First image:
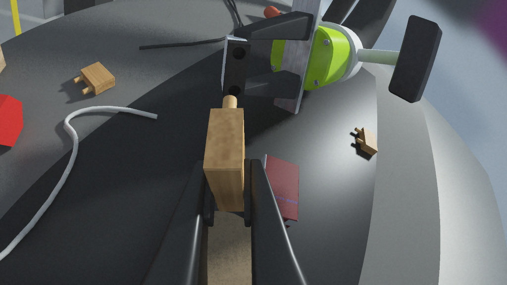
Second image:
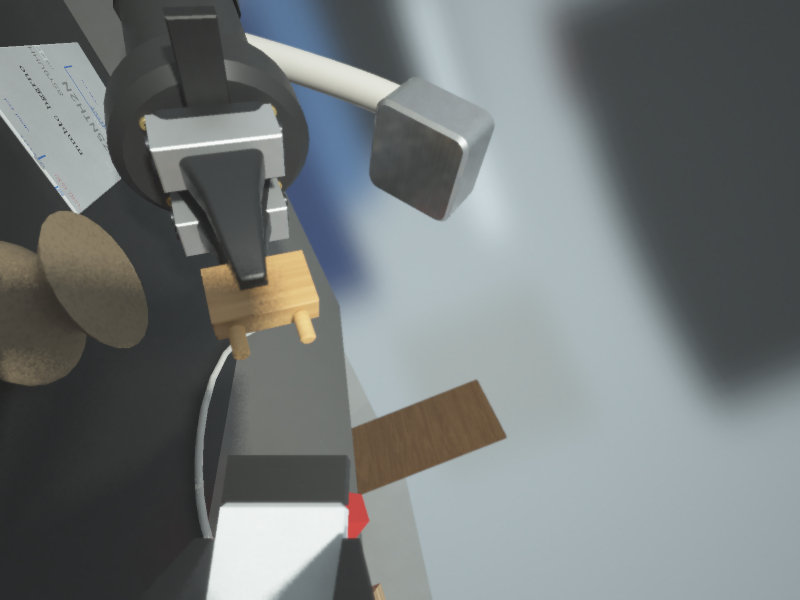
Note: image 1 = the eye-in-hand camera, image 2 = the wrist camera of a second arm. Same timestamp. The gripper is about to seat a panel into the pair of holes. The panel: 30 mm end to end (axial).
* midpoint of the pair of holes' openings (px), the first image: (236, 73)
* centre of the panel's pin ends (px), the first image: (231, 117)
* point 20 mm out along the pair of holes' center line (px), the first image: (241, 87)
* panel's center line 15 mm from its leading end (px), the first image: (229, 152)
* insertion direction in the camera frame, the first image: [-0.16, -0.56, 0.82]
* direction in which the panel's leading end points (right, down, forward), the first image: [-0.02, -0.81, 0.59]
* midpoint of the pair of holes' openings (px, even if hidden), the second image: (291, 458)
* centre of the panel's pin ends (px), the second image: (276, 348)
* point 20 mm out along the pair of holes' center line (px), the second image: (298, 380)
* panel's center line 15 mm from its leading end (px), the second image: (264, 306)
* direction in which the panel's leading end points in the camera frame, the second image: [0.35, 0.80, -0.48]
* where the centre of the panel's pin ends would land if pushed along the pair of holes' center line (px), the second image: (263, 460)
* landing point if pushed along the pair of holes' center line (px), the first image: (226, 88)

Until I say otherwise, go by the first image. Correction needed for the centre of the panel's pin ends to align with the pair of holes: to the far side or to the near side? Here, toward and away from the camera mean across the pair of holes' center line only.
near side

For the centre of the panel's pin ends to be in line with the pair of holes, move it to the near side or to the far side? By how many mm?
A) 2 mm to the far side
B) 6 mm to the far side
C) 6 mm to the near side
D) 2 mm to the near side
C

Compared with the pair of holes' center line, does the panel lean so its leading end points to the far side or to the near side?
near side

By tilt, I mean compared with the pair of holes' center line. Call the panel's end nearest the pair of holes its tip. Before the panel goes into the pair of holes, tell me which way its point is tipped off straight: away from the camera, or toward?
Toward

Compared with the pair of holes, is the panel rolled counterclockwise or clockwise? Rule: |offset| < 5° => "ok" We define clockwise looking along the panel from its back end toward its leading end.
counterclockwise

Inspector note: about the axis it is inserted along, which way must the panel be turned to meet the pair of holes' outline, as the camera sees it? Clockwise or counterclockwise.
clockwise

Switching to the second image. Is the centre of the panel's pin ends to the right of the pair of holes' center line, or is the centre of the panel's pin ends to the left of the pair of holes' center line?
left

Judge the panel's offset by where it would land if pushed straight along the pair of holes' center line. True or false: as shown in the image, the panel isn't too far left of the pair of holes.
False

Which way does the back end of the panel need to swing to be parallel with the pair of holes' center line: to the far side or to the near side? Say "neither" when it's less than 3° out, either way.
near side

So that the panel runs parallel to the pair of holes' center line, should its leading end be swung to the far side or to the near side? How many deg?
10.3° to the far side
